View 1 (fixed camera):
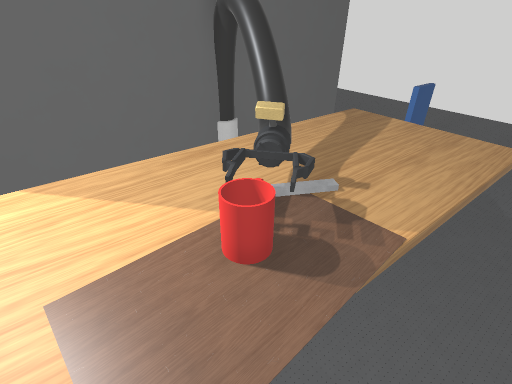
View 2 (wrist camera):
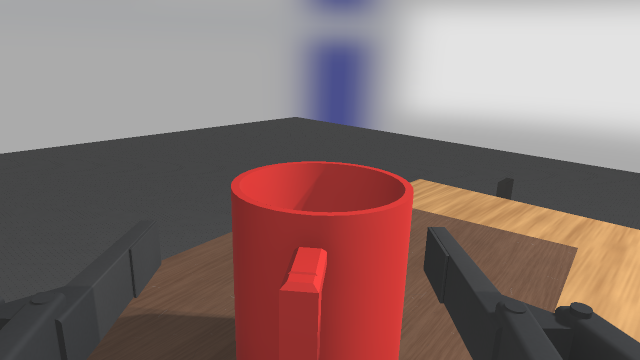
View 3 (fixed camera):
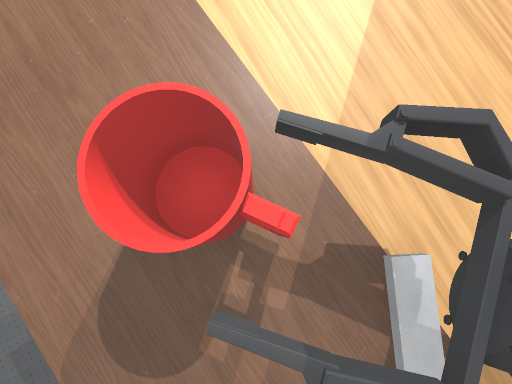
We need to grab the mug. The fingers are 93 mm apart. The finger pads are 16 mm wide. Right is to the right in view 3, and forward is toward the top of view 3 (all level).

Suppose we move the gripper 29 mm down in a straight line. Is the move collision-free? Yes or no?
Yes
